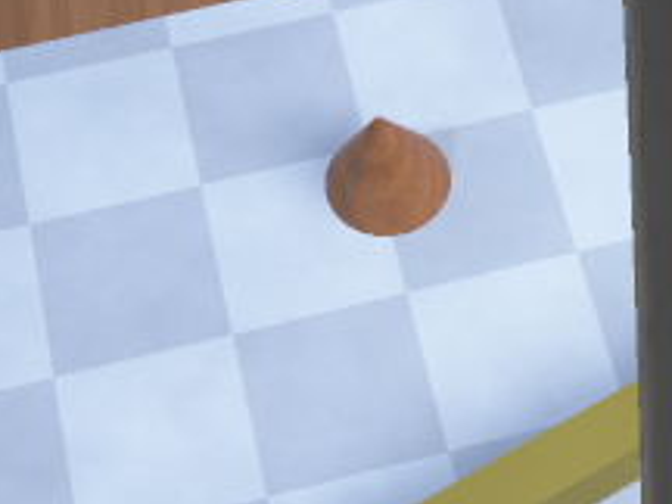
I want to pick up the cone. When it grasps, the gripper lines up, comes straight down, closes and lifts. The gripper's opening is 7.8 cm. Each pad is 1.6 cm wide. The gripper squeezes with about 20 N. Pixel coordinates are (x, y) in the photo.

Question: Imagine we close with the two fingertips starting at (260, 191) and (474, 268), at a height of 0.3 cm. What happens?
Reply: It slips out as the fingers close.
